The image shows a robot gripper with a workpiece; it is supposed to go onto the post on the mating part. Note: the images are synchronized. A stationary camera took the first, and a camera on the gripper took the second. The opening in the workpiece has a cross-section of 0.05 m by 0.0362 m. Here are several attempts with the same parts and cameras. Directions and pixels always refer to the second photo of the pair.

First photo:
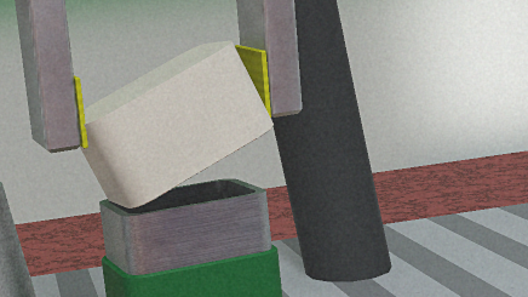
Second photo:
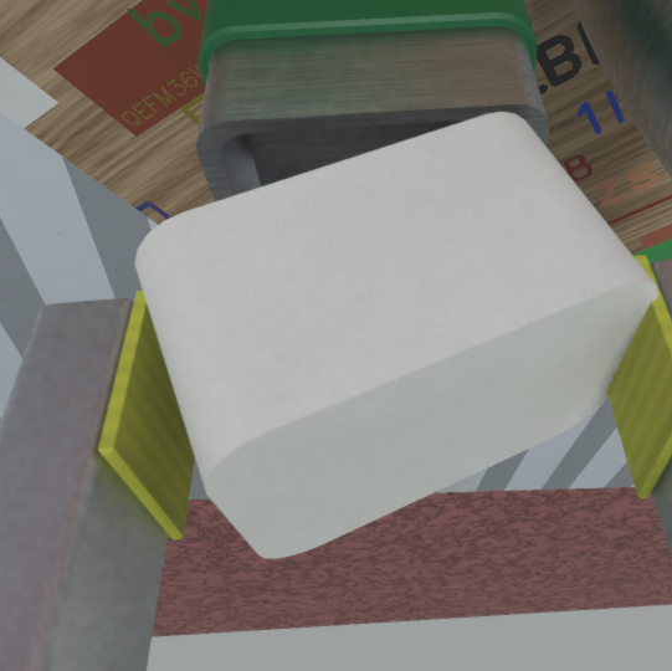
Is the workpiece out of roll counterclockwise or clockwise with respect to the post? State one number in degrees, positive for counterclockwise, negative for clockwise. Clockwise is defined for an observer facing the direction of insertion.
0

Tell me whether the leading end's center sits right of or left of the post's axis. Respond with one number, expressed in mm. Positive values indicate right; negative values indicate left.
-4.1

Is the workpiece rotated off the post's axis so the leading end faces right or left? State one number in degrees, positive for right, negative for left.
-21

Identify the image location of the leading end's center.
(356, 262)

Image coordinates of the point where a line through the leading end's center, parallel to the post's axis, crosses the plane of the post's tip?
(354, 211)

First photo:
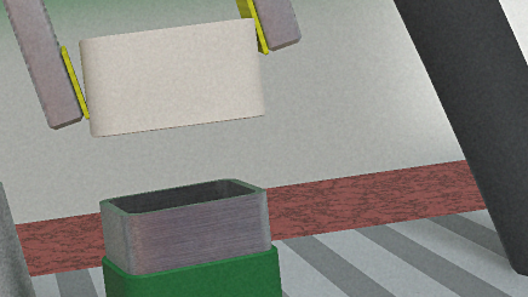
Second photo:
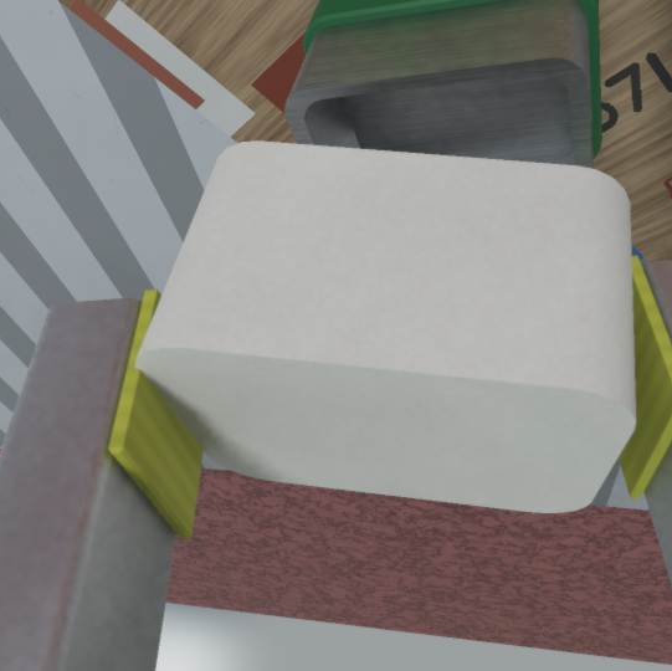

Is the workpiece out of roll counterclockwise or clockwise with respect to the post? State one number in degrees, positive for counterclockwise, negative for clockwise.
-12

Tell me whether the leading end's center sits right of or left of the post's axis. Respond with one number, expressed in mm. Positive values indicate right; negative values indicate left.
-1.0

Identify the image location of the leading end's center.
(421, 254)

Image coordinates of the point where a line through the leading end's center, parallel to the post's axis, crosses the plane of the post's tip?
(441, 150)

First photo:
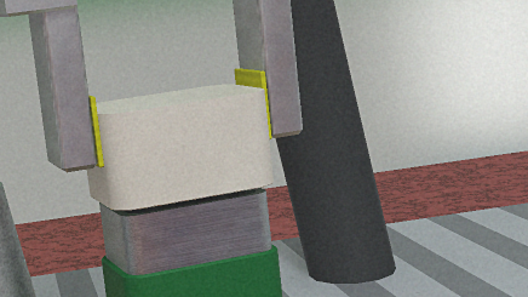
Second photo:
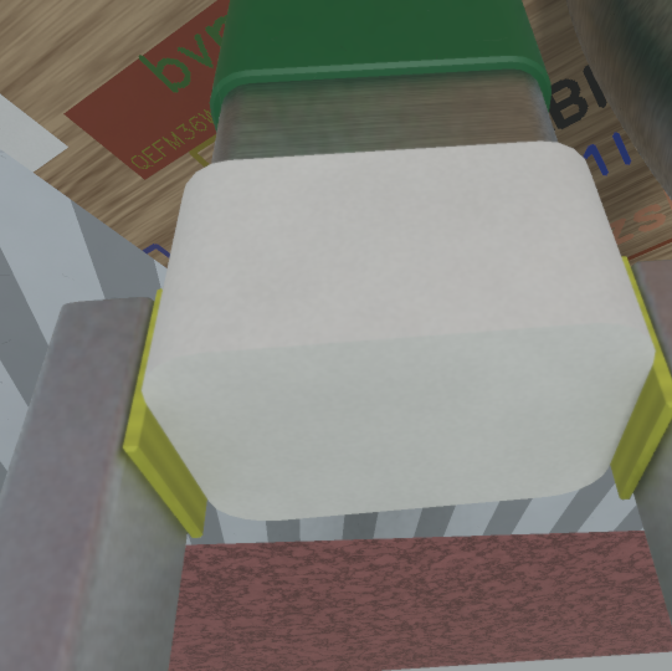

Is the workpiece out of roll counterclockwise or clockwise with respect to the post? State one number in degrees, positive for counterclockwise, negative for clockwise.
0

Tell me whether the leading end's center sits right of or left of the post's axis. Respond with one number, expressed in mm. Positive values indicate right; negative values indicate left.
0.0

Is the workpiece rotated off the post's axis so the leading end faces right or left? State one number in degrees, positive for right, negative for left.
0

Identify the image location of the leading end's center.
(395, 262)

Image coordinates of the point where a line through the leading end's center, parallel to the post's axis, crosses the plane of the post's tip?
(394, 251)

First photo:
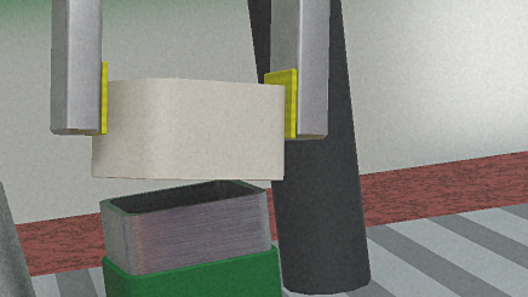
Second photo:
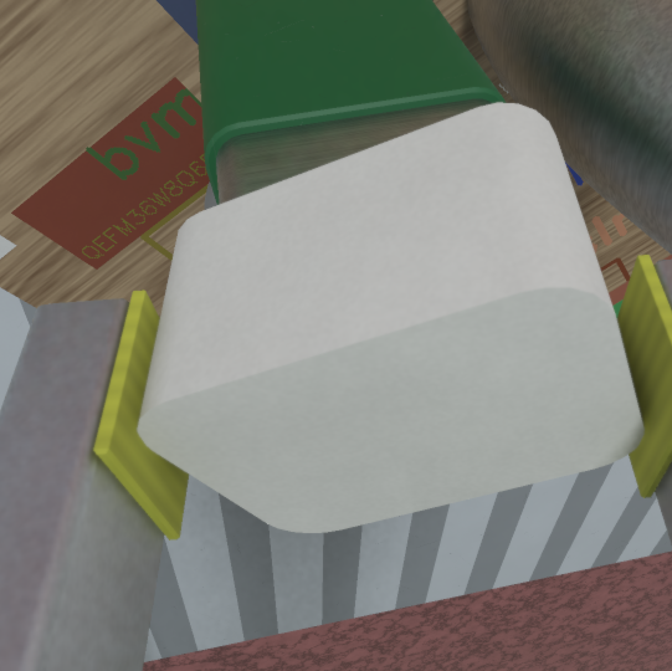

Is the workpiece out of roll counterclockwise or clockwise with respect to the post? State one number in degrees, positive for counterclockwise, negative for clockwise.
20

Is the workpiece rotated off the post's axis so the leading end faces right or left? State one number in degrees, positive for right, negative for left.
11

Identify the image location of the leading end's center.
(395, 262)

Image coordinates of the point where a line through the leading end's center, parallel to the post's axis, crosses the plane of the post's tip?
(385, 235)

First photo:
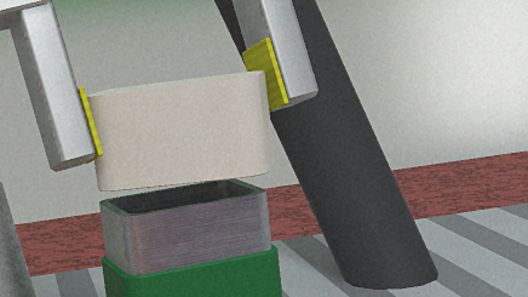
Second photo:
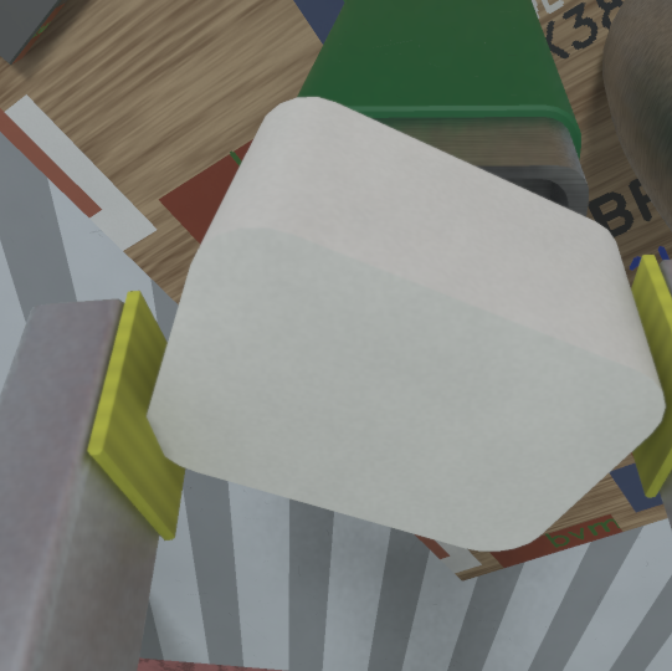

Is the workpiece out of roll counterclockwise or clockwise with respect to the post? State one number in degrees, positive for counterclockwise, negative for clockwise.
-27

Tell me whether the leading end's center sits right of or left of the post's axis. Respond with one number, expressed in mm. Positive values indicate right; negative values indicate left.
-2.6

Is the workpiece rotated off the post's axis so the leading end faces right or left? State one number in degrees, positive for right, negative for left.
0

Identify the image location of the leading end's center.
(410, 274)

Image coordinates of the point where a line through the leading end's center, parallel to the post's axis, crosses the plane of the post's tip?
(413, 249)
